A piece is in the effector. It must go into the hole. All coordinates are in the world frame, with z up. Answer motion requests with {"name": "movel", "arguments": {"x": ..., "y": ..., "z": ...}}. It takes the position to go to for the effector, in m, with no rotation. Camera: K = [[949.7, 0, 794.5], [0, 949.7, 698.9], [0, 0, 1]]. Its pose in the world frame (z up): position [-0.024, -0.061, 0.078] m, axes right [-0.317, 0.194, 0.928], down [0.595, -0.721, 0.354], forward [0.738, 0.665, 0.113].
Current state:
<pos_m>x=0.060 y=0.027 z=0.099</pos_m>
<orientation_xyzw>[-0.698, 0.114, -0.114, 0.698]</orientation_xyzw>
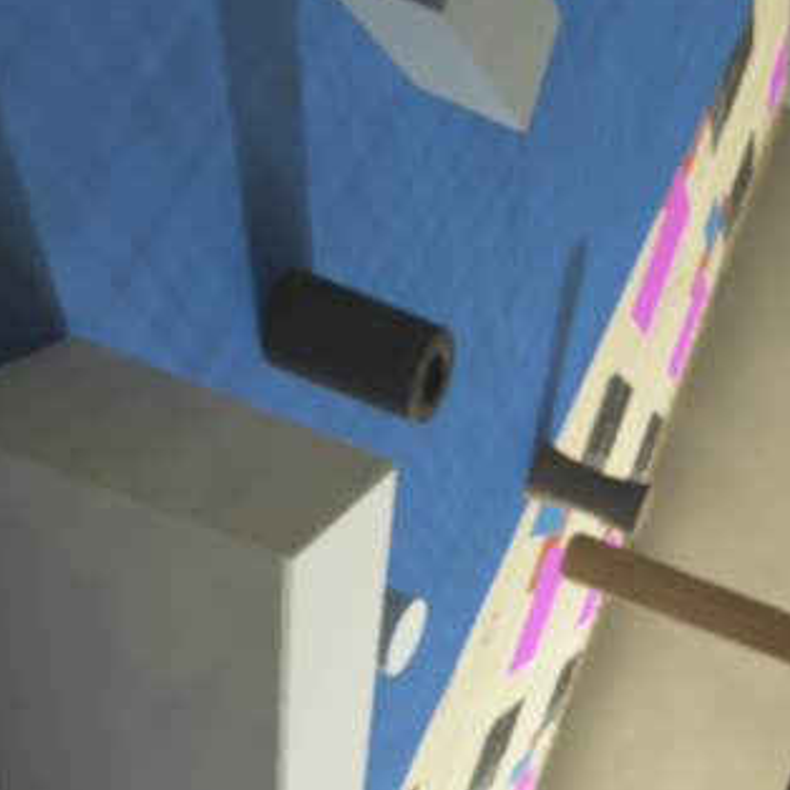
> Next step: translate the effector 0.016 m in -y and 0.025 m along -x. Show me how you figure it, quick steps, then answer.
Now at x=0.060 y=0.027 z=0.099
Move by x=-0.025 y=-0.016 z=0.000
x: 0.060 - 0.025 = 0.035
y: 0.027 - 0.016 = 0.011
z: 0.099 + 0.000 = 0.099
Answer: {"name": "movel", "arguments": {"x": 0.035, "y": 0.011, "z": 0.099}}

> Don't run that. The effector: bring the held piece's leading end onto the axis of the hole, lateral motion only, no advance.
{"name": "movel", "arguments": {"x": 0.070, "y": 0.062, "z": 0.099}}
